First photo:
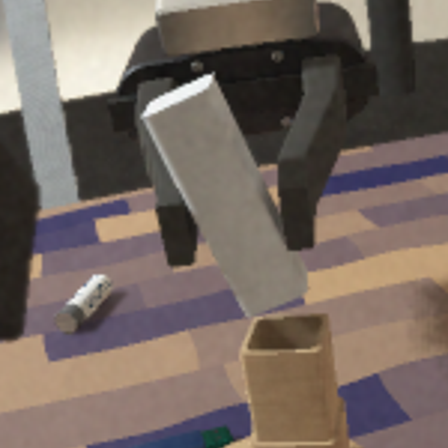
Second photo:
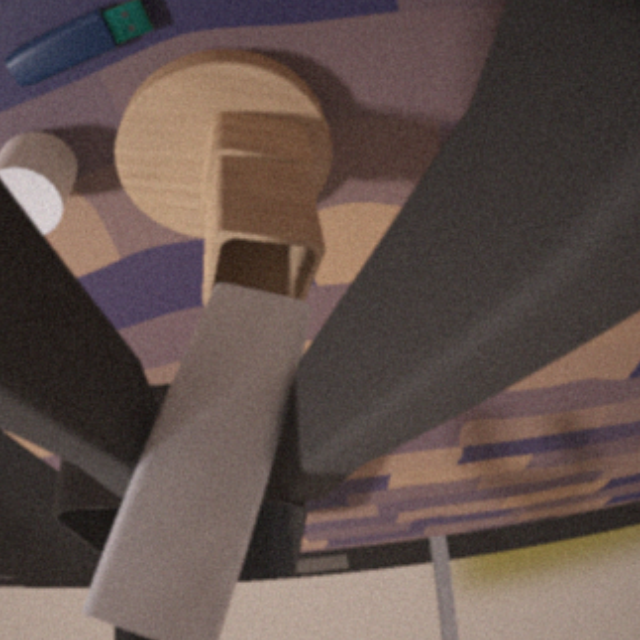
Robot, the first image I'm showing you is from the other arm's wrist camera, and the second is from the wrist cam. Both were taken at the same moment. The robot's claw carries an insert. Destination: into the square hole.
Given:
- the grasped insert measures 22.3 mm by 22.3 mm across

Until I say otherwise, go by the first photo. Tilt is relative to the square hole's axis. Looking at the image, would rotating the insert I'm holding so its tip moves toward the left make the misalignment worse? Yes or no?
No
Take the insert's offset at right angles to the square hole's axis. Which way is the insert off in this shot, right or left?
It's off to the left.
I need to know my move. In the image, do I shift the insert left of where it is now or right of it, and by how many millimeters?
Right of it, 1.0 mm
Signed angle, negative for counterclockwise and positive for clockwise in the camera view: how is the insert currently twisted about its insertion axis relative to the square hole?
-10°
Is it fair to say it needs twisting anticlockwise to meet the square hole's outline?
No
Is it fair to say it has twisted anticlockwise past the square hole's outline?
Yes
